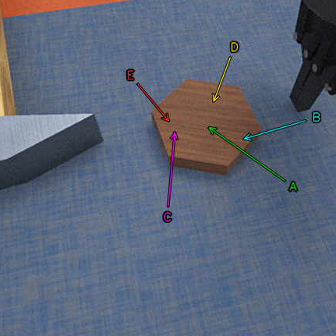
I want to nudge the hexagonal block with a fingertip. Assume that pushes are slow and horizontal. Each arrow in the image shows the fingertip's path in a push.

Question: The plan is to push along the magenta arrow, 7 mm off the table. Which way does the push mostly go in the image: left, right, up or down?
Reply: up

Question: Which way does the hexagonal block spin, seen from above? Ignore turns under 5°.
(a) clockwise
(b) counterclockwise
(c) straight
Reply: a
